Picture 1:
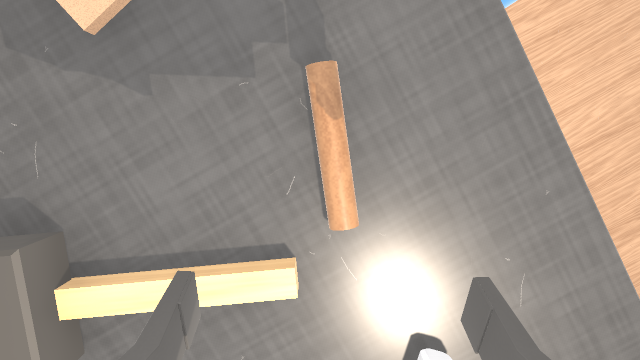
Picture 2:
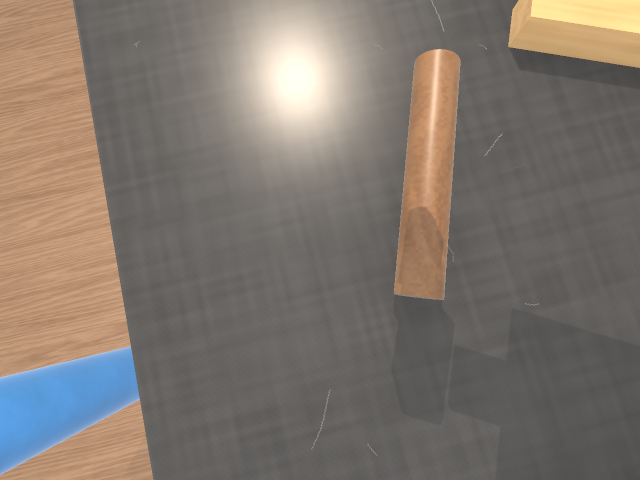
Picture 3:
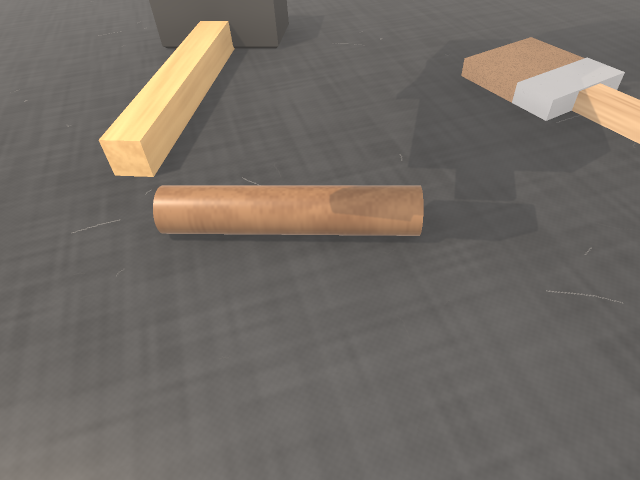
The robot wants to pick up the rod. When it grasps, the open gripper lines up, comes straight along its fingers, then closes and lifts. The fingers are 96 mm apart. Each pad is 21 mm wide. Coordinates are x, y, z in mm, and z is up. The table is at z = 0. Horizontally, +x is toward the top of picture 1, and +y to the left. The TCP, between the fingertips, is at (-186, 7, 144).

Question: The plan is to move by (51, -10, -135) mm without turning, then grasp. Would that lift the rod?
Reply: Yes

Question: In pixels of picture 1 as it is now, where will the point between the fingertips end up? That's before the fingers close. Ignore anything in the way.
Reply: (335, 143)

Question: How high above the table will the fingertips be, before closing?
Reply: 8 mm

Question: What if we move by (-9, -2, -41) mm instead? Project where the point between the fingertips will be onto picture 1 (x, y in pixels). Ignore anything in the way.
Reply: (333, 276)

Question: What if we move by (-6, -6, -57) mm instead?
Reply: (338, 259)

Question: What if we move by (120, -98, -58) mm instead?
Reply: (531, 3)

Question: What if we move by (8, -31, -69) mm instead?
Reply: (383, 226)

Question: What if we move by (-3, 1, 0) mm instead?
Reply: (330, 303)

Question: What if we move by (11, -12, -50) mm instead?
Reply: (352, 229)

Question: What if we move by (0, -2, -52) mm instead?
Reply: (331, 251)
